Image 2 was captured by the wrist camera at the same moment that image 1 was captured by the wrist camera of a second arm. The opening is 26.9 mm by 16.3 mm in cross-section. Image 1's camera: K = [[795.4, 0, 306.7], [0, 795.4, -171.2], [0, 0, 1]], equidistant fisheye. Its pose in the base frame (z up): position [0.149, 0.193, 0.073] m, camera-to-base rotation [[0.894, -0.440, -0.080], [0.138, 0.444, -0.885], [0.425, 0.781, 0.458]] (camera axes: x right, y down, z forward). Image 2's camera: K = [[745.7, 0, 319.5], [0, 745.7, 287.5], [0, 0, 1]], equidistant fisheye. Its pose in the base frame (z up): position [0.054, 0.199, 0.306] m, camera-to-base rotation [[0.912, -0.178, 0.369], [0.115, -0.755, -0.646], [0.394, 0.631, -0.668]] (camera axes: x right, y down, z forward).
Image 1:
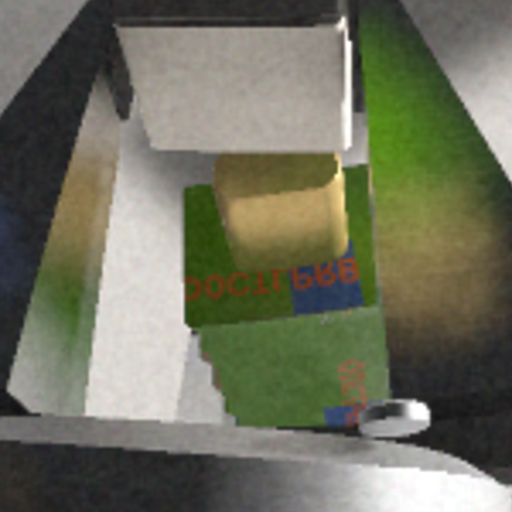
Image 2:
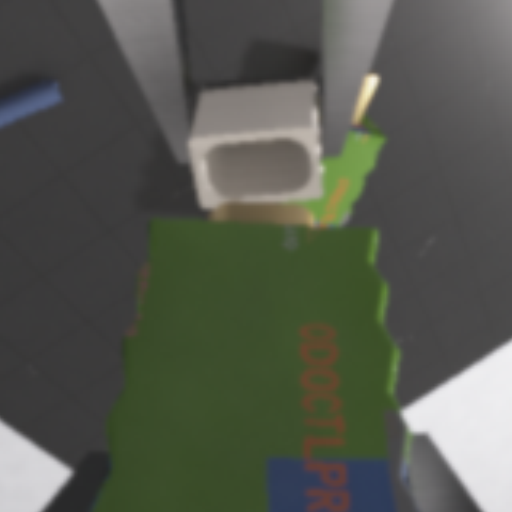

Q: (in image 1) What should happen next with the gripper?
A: Roll the held part 9° anticlockwise, as seen from its tail end. Shift the held part 1.9 mm to the left and 2.2 mm toward the viewer. Then guide it straight in.
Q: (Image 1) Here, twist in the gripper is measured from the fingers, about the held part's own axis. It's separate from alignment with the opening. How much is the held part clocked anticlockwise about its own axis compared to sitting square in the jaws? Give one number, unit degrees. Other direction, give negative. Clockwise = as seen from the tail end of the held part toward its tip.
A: -9
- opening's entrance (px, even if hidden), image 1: (253,103)
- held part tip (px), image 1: (275,167)
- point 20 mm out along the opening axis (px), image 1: (266,177)
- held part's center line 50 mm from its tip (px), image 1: (299,300)
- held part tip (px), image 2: (261,224)
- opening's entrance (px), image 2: (257,168)
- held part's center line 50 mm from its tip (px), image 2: (257,390)
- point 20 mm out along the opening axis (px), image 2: (254,215)
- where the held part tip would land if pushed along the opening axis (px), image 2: (263,176)
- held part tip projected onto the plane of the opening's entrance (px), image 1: (263,92)
